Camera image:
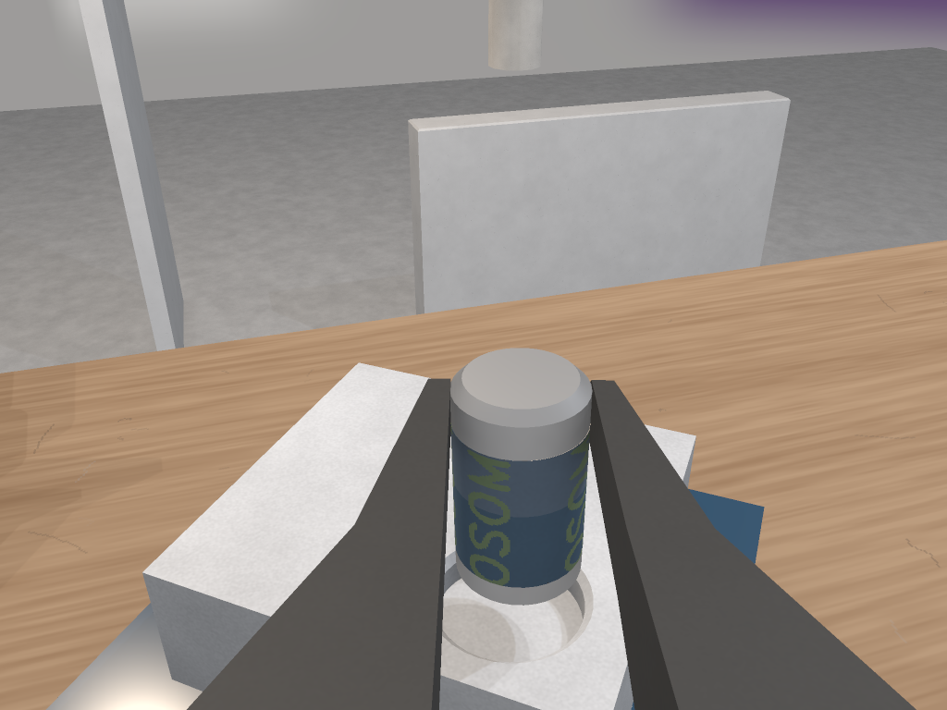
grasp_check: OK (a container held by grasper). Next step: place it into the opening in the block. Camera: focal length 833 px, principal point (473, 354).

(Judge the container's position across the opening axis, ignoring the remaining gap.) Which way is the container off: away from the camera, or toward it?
away
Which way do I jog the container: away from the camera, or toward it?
toward
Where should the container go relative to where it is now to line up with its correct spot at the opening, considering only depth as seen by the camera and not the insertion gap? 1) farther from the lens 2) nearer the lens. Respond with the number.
2
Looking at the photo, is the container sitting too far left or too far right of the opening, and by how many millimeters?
Too far right, 1.5 mm
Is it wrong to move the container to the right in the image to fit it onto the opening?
Yes
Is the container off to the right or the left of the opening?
It's off to the right.
